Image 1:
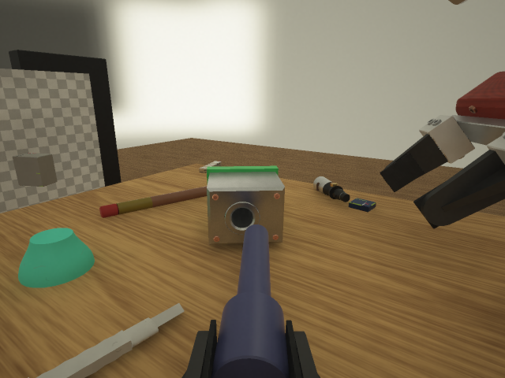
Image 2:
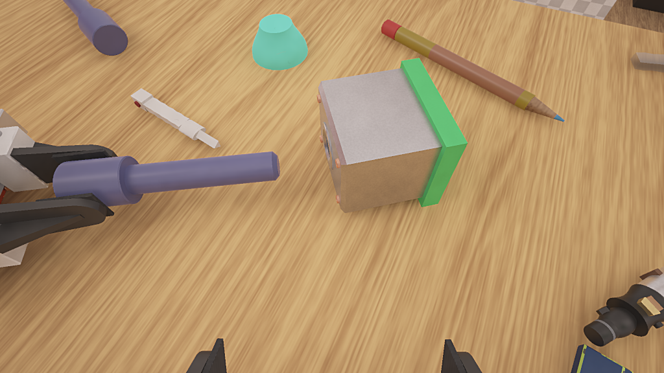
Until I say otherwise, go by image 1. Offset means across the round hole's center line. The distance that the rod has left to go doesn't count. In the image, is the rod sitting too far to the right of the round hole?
Yes

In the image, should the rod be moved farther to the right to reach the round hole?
No

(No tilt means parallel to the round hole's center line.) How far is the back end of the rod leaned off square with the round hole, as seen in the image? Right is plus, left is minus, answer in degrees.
-7°
